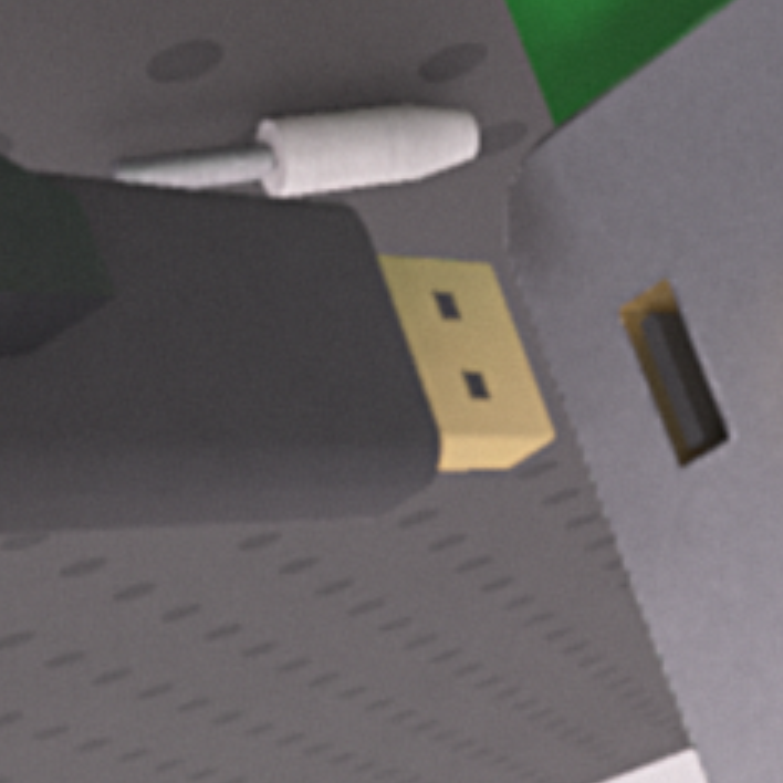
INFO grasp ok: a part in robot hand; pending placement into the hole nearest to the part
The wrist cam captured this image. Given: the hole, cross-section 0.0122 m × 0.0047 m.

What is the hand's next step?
It's lined up and straight, so push it straight in.
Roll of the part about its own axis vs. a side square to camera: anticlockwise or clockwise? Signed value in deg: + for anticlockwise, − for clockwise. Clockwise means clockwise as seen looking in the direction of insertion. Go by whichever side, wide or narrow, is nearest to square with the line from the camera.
28.7
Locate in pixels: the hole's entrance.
[673, 373]
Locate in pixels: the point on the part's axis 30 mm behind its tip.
[112, 352]
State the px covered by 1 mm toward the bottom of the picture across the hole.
14.9
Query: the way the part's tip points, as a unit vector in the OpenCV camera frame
[0.66, 0.03, 0.75]
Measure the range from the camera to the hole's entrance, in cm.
15.0 cm
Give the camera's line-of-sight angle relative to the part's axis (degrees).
41.2°
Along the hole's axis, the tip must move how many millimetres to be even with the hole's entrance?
18 mm
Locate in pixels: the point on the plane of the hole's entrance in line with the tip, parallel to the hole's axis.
[674, 372]
